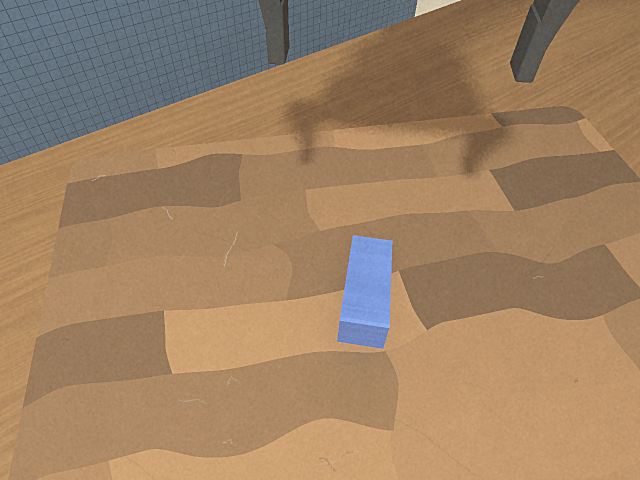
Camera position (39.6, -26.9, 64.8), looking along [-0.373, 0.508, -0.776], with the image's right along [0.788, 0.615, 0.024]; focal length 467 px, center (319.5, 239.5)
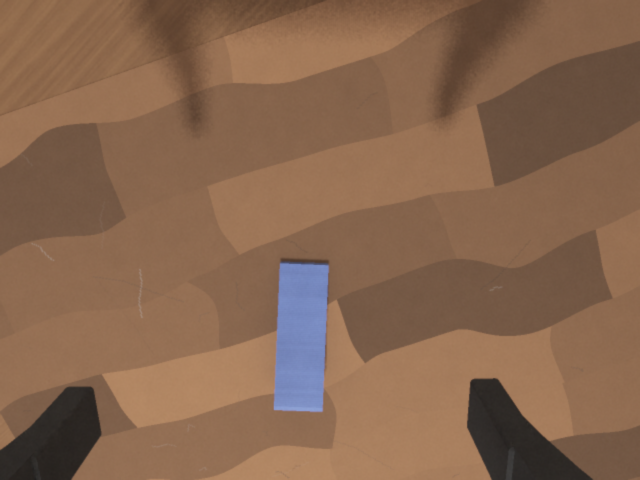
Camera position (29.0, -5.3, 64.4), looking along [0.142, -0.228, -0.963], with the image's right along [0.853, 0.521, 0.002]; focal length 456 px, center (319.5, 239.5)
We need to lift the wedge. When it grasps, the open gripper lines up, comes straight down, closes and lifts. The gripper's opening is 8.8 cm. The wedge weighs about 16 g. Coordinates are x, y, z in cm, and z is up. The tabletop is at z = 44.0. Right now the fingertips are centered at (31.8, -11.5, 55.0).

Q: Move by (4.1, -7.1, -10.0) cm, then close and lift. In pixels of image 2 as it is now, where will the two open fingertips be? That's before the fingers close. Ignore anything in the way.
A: (209, 425) and (386, 422)

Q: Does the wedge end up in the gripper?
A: No.

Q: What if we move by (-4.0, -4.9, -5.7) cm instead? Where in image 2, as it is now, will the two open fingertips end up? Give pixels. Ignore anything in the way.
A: (18, 362) and (254, 357)

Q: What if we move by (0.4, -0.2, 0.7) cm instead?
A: (96, 444) and (484, 436)
